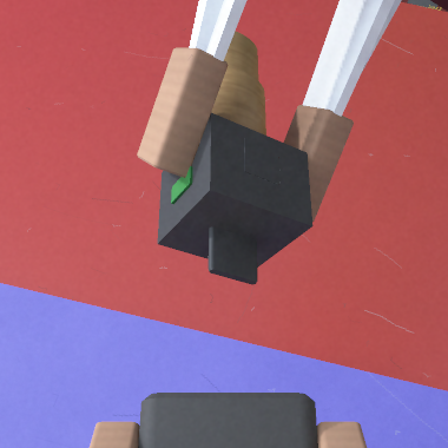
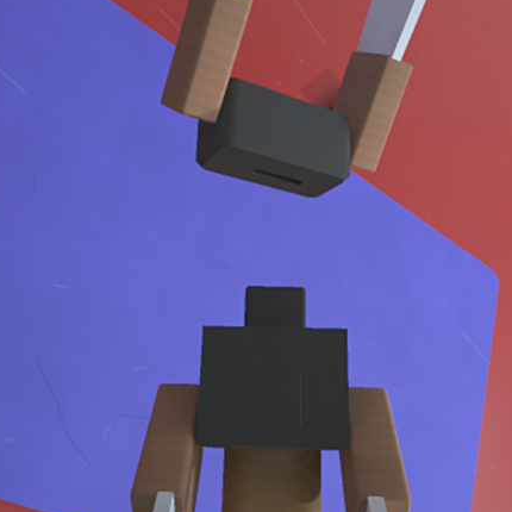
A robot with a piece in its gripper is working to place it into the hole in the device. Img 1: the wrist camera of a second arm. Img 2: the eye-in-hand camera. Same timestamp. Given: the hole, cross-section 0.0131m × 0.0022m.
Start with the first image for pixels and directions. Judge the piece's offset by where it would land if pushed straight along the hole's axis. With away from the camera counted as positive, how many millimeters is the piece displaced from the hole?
-4 mm

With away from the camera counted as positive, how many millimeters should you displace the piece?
4 mm

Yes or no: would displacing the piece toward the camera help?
No

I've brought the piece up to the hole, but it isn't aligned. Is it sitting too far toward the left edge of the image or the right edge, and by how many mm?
The right edge, 3 mm

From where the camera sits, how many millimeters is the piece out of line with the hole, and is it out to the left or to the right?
3 mm, to the right

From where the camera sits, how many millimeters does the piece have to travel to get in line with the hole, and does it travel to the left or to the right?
3 mm, to the left
